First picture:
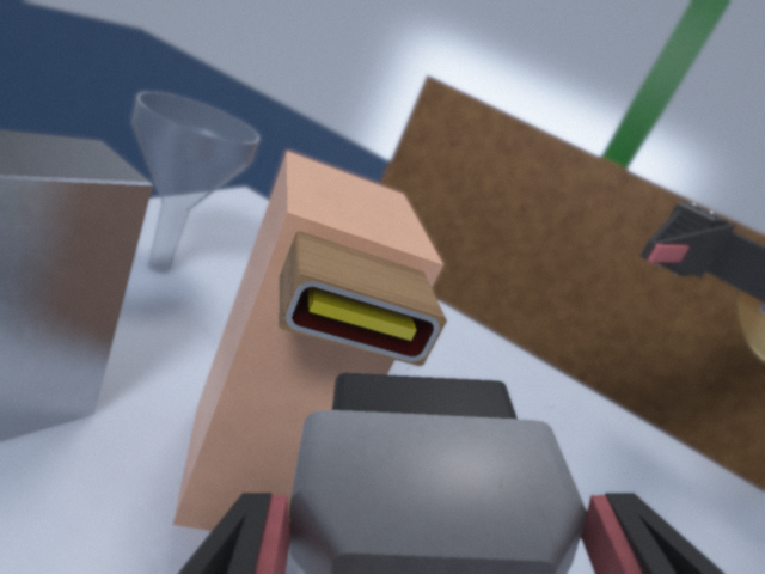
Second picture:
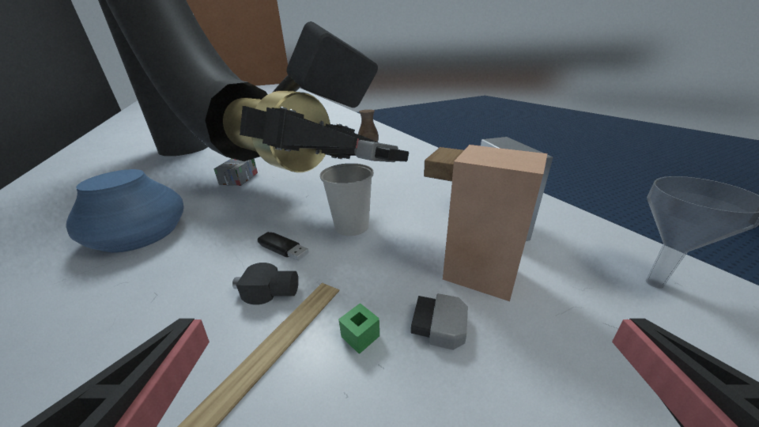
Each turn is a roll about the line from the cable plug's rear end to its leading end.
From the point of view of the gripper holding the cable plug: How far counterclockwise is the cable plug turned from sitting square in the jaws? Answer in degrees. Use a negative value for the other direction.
-3
